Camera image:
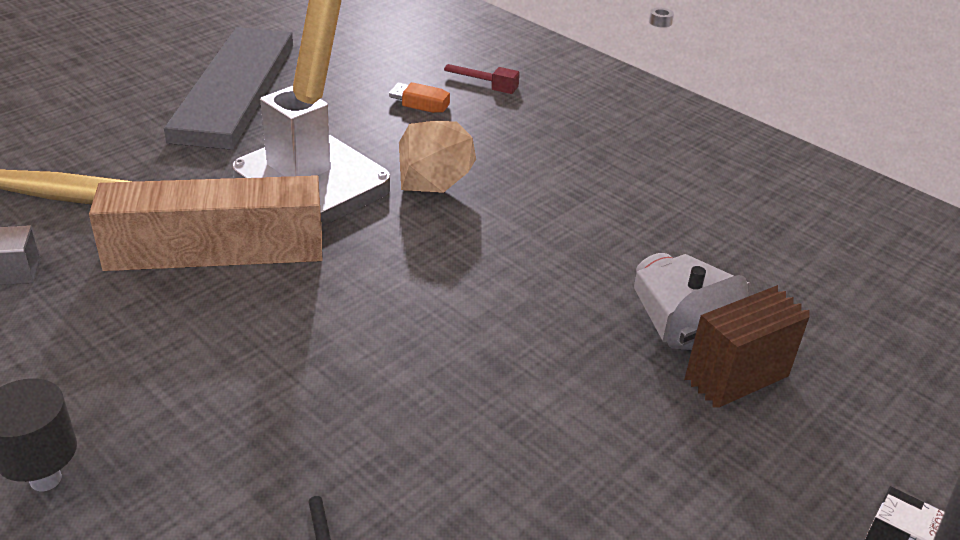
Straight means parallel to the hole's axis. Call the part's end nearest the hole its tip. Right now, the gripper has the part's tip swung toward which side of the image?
Left
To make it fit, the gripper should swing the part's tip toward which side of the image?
Right
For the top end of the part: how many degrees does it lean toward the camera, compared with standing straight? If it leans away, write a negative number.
-13°
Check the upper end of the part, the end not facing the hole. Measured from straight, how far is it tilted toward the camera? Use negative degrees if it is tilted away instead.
-13°
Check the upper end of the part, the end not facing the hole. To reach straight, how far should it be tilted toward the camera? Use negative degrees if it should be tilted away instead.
13°
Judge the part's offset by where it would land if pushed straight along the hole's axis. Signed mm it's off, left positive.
-6.0 mm
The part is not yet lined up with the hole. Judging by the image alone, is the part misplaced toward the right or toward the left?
Toward the right
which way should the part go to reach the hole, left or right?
left
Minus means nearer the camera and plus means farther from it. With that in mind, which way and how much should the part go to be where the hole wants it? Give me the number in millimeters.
+12.1 mm
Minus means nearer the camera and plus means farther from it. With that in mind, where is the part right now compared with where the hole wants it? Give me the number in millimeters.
-12.1 mm
